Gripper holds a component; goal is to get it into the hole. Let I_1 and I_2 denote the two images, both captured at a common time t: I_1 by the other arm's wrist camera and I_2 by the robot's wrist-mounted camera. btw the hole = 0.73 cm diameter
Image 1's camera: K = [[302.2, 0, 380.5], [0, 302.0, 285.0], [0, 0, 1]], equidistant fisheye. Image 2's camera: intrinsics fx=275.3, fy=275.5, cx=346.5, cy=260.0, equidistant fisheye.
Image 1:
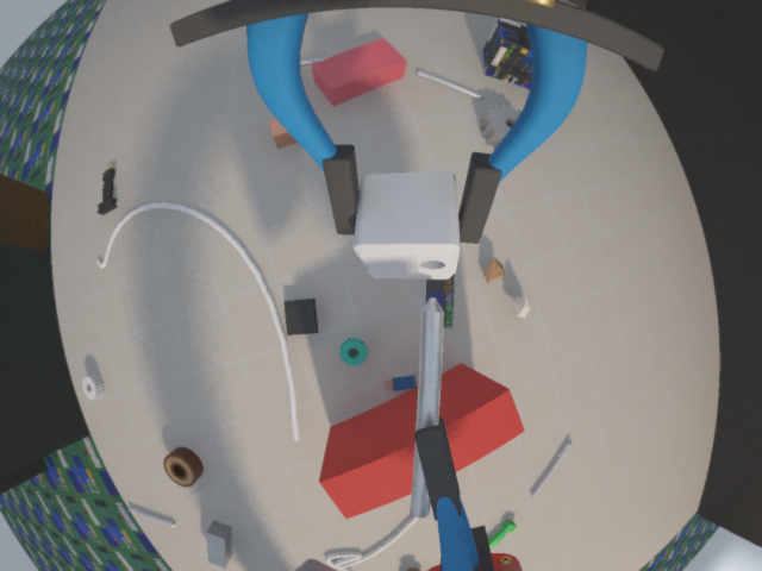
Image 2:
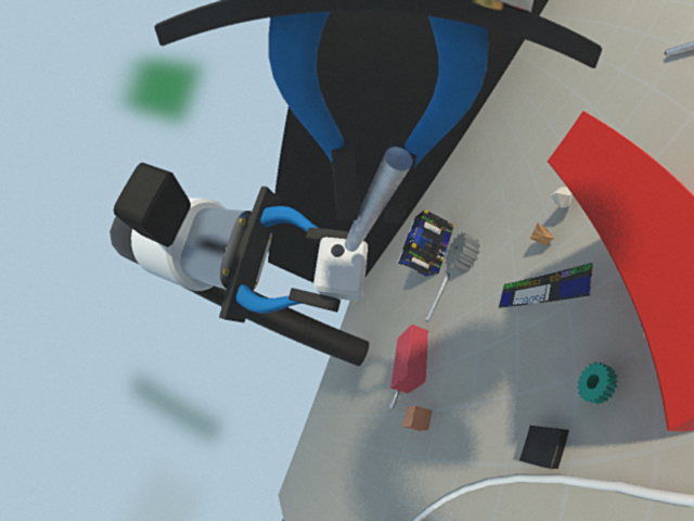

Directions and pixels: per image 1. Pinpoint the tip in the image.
(432, 298)
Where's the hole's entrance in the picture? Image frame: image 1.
(432, 265)
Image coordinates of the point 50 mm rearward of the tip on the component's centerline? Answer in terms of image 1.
(425, 452)
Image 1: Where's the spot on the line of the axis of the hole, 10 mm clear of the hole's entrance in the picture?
(432, 298)
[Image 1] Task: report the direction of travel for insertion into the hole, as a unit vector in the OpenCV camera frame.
[0.06, -0.96, 0.28]
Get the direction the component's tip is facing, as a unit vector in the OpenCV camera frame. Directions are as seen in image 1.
[0.03, -1.00, 0.09]
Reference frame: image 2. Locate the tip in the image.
(350, 247)
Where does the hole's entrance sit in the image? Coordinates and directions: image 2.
(337, 250)
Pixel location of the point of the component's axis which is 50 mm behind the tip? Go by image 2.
(374, 203)
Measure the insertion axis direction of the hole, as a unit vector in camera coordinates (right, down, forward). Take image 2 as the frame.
[0.05, 0.27, 0.96]
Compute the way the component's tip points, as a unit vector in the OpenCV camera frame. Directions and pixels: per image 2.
[-0.14, 0.24, 0.96]
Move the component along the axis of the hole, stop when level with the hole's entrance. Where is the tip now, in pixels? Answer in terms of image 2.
(351, 252)
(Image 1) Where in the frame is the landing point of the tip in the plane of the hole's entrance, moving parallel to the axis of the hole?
(433, 272)
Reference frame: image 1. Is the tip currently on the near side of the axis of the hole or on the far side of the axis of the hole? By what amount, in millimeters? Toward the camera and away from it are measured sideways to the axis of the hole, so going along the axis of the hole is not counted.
far side, 7.0 mm
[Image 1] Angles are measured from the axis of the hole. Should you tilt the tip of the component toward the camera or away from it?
away
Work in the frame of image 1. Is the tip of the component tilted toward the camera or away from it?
toward
